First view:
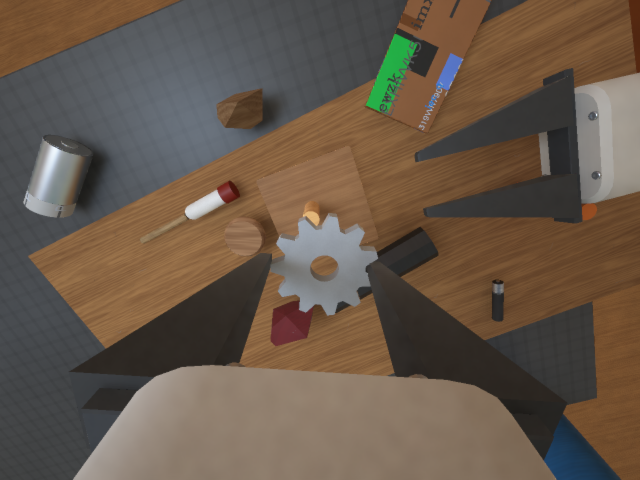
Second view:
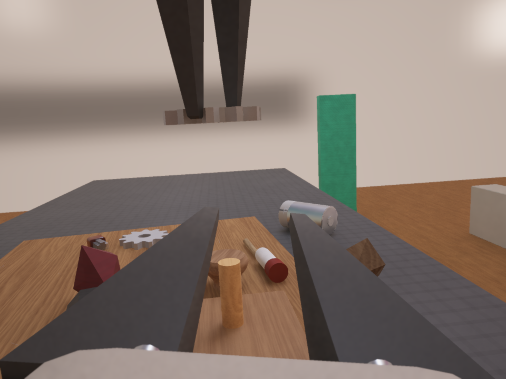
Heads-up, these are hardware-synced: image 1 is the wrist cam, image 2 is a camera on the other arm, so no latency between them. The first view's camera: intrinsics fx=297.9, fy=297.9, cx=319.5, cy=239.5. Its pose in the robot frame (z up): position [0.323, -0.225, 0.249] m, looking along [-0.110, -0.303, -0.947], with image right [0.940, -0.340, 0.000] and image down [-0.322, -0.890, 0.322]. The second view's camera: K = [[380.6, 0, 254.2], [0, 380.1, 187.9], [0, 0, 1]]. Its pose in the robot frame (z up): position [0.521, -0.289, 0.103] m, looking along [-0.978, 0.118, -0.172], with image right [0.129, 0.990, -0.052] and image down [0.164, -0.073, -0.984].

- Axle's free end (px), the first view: [310, 219]
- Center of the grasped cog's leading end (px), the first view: [324, 263]
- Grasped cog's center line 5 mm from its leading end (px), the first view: [324, 266]
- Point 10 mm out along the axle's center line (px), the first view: [310, 223]
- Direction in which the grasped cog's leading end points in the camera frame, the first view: [0.00, -0.32, 0.95]
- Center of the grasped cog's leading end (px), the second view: [213, 122]
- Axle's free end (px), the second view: [229, 261]
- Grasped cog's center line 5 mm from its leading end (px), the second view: [212, 113]
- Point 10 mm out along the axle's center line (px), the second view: [228, 246]
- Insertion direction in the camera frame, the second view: [0.05, 0.98, 0.17]
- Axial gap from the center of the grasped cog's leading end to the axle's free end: 86 mm
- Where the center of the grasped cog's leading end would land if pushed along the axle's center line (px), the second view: [223, 267]
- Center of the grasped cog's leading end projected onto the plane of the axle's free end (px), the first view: [322, 220]
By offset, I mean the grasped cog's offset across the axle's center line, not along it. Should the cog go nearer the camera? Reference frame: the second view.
No
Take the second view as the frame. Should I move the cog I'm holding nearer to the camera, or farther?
I should move it farther.
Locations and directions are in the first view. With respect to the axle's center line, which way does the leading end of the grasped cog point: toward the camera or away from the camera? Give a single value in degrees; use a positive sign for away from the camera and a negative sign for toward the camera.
0
